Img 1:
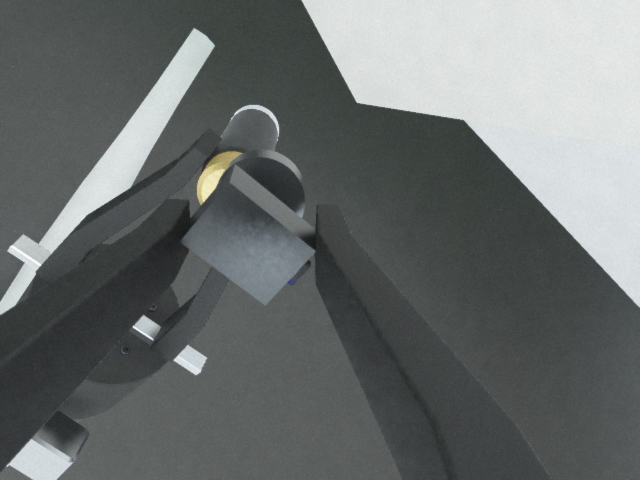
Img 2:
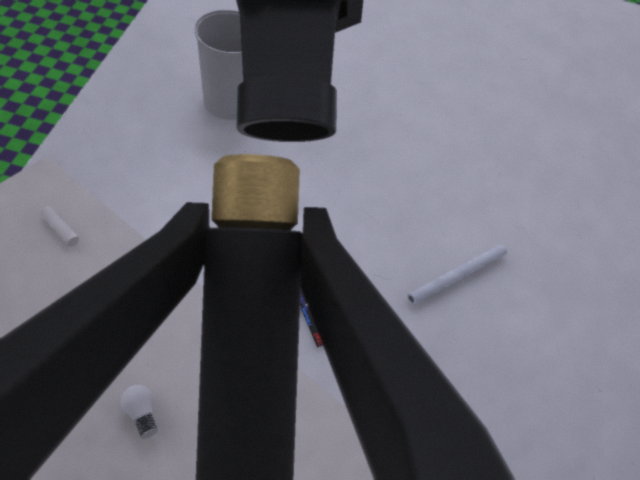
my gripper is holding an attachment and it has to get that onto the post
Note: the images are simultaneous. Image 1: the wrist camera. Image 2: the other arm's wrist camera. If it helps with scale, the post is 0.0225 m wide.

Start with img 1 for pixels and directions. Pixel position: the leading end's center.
(262, 191)
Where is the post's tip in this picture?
(227, 194)
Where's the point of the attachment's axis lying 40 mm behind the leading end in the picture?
(251, 232)
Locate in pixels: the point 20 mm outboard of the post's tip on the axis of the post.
(219, 214)
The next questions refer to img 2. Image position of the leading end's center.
(286, 131)
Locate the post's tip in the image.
(257, 160)
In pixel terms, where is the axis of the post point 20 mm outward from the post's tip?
(260, 84)
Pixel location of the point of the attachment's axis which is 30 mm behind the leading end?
(288, 27)
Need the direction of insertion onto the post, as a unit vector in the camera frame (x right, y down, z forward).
[-0.04, 1.00, -0.01]
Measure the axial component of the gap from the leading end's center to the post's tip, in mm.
10.2 mm
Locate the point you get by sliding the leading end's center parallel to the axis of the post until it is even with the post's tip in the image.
(285, 167)
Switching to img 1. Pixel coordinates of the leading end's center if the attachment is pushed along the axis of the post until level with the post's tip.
(264, 182)
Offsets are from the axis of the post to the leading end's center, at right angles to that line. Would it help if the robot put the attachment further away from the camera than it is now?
Yes
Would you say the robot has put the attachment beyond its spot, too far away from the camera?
No
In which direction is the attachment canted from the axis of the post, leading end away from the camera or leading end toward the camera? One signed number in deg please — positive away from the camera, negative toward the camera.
2
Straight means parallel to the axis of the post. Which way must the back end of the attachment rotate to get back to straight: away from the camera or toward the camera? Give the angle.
Away from the camera, 2°
